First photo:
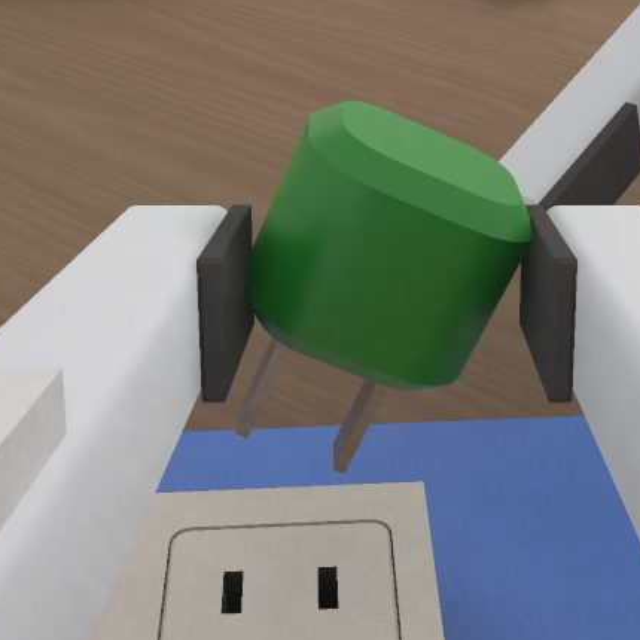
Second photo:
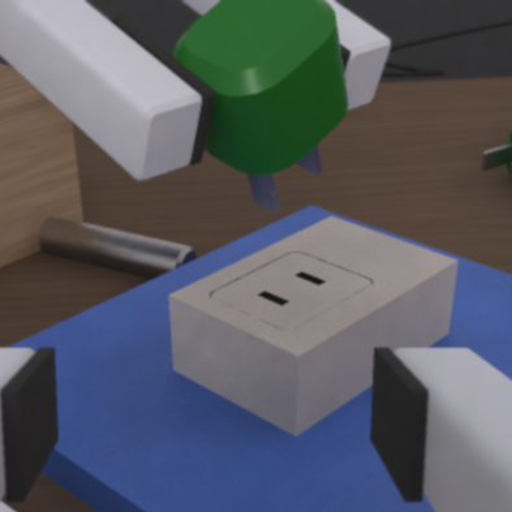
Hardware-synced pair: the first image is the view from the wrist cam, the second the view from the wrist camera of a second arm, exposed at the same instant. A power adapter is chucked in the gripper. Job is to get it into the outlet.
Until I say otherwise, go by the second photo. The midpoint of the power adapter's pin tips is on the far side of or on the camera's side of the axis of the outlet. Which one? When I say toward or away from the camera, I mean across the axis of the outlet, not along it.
Camera's side

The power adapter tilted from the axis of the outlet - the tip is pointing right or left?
Right

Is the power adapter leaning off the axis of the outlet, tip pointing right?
Yes

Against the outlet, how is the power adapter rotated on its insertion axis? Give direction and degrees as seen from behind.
Clockwise 4°

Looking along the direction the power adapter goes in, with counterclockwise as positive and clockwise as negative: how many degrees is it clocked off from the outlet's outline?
-4°

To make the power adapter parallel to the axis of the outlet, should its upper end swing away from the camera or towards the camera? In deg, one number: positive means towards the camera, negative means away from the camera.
-24

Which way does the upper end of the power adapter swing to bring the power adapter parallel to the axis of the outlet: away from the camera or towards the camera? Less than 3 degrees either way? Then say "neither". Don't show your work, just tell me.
Away
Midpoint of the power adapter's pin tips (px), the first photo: [290, 443]
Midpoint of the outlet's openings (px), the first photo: [280, 589]
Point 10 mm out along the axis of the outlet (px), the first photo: [276, 535]
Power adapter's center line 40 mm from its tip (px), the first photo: [428, 159]
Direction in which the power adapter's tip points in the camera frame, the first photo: [-0.41, 0.84, 0.35]
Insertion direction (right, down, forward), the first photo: [0.00, 0.85, 0.53]
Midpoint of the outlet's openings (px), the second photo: [292, 288]
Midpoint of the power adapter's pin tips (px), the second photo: [289, 187]
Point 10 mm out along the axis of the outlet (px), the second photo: [292, 247]
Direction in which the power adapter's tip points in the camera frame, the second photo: [0.23, 0.51, 0.83]
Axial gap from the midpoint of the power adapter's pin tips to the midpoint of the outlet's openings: 25 mm
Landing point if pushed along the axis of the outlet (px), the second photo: [287, 292]
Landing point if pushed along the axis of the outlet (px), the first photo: [298, 585]

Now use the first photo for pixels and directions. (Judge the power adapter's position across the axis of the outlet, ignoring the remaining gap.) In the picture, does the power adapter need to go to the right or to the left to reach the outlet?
It needs to go to the left.

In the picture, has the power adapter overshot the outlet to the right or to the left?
It has overshot to the right.
